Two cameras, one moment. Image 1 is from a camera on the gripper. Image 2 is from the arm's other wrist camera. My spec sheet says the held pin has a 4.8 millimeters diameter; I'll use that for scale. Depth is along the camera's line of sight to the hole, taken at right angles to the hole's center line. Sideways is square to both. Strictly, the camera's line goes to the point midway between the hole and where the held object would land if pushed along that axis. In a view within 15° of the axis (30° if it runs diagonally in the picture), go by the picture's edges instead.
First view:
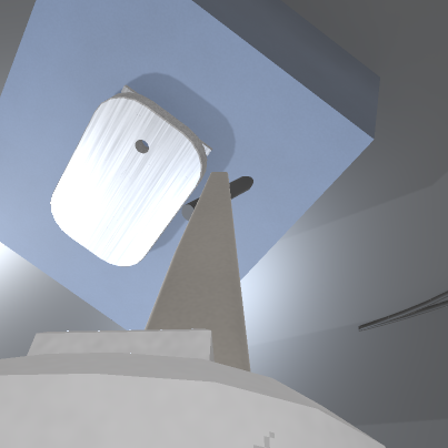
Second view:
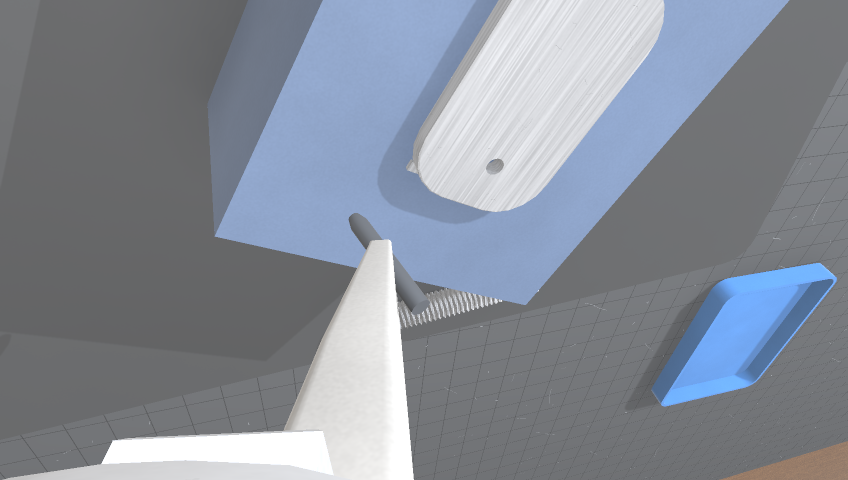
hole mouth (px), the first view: (142, 146)
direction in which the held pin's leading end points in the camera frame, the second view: [-0.54, -0.66, 0.52]
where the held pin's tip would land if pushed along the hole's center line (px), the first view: (257, 166)
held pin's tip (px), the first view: (249, 181)
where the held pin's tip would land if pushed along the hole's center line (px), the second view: (345, 191)
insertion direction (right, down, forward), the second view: [-0.29, -0.65, 0.70]
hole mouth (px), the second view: (495, 166)
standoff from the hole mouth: 11.2 mm
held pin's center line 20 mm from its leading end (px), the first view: (214, 199)
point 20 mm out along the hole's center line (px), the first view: (114, 170)
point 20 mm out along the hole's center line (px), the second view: (523, 209)
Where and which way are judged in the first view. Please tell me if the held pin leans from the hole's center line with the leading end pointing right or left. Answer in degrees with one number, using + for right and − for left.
17.8
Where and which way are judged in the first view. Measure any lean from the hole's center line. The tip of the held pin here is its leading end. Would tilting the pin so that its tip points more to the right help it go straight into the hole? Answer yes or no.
no
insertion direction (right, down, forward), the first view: [0.25, -0.44, 0.86]
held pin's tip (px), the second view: (353, 217)
